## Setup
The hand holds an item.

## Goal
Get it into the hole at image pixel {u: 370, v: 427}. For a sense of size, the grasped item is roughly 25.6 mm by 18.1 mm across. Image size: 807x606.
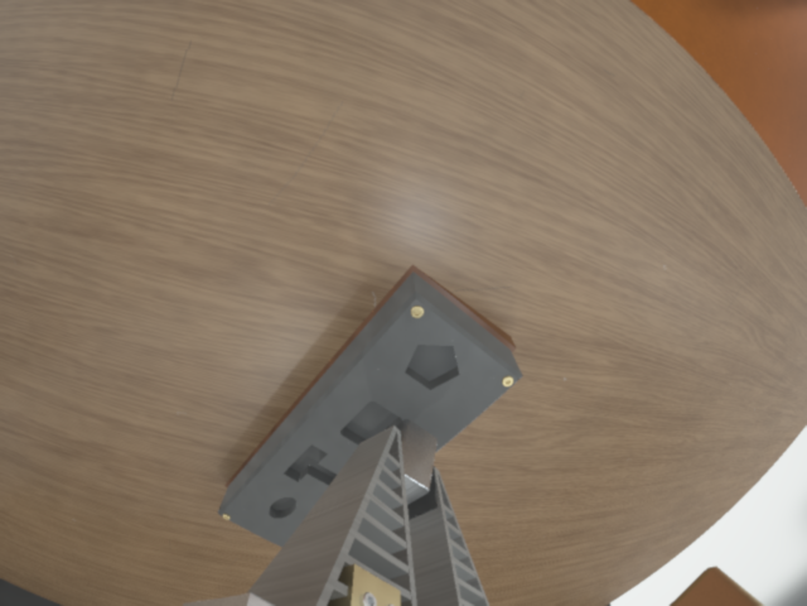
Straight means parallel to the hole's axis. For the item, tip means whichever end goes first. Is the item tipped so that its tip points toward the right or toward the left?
Its tip points toward the right.
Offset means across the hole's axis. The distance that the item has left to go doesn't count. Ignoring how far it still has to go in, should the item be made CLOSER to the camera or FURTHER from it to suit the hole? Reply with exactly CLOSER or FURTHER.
FURTHER
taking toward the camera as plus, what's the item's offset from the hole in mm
+2.0 mm
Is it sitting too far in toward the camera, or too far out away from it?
Too far in toward the camera
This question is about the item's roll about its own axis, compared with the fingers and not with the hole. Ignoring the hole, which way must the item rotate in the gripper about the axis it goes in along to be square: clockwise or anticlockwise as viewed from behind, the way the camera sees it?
clockwise
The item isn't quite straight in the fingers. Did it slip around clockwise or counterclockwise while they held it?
It slipped around counterclockwise, 16 degrees.
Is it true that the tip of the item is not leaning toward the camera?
No
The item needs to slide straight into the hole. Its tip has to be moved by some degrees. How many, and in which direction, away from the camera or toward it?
4 degrees, away from the camera.
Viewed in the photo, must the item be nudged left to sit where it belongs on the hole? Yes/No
Yes
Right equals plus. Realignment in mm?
-15.7 mm
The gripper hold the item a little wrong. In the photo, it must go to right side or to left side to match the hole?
Left side
